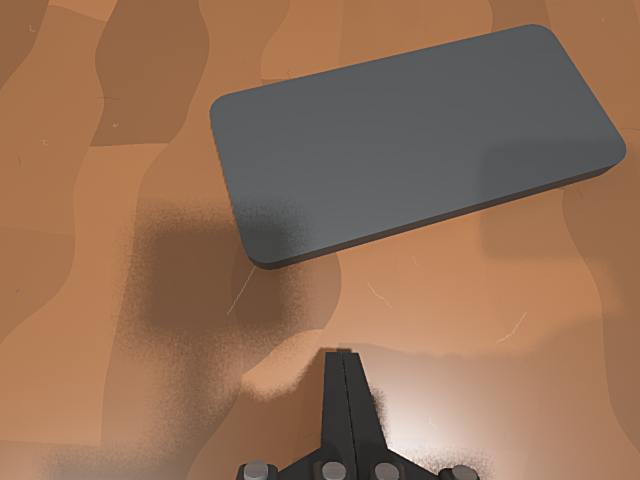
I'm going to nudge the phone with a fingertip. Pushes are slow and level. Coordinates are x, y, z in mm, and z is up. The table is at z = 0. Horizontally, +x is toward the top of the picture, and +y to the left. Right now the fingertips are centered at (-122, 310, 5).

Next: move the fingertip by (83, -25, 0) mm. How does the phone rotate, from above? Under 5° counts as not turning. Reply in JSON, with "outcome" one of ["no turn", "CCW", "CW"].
{"outcome": "CW"}

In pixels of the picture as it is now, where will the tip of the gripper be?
(399, 156)

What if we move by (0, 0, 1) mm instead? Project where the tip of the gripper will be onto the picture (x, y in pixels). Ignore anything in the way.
(341, 371)

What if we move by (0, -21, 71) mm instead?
(496, 360)

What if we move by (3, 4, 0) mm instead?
(329, 362)
